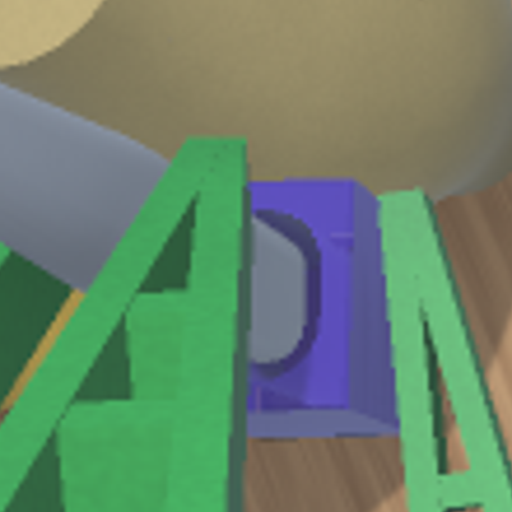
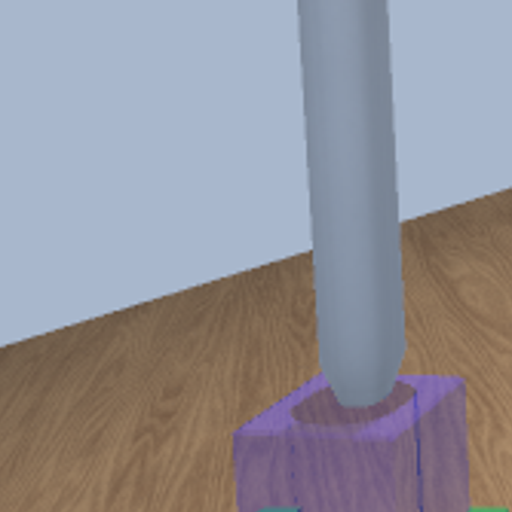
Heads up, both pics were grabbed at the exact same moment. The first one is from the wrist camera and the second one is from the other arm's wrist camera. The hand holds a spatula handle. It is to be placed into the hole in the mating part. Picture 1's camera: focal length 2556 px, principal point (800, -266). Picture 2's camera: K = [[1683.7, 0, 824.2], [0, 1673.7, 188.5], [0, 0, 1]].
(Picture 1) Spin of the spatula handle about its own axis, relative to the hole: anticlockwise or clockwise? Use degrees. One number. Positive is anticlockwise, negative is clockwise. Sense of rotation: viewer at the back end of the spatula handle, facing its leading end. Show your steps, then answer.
Across its leading end, its midline runs from (275, 341) to (278, 266)
Matched to the hole, that would run from (275, 341) to (278, 266)
So it's rolled about 0°
Final answer: 0

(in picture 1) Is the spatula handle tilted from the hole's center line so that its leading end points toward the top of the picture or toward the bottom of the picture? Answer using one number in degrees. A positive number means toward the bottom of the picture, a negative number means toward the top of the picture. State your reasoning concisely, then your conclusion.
Leading end at (277, 303)
50 mm back along its center line: (119, 221)
If it were straight, that would be at (122, 221)
The difference has a component of 0.1 px toward the bottom of the picture
At about 15.62 px/mm, that's 0.1 / 15.62 = 0.0 mm
Its back end leans asin(0.0 / 50) = 0° that way
Final answer: 0

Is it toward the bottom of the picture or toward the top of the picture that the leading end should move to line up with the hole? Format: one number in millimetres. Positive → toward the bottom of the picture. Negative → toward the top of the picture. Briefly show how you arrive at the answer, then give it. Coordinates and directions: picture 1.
Leading end at (277, 303), hole at (261, 294)
Gap along the axis ≈ 0.8 mm
Pushed straight in, it lands at (278, 304)
Its miss has a component of 10.6 px toward the bottom of the picture
Scale that way ≈ 12.19 px/mm
Offset = 10.6 / 12.19 = 0.9 mm
Final answer: -0.9

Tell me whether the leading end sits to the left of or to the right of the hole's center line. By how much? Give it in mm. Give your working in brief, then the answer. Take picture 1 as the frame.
Leading end at (277, 303), hole at (261, 294)
Gap along the axis ≈ 0.8 mm
Pushed straight in, it lands at (278, 304)
Its miss has a component of 18.5 px to the right
Scale that way ≈ 11.93 px/mm
Offset = 18.5 / 11.93 = 1.6 mm
Final answer: 1.6 mm right
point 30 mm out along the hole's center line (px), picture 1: (175, 248)
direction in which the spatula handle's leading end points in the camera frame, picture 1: [0.01, 0.32, 0.95]
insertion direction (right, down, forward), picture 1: [0.01, 0.32, 0.95]
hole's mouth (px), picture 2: (354, 401)
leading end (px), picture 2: (365, 397)
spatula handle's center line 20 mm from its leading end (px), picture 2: (353, 188)
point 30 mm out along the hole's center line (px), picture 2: (337, 87)
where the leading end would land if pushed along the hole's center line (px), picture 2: (366, 404)
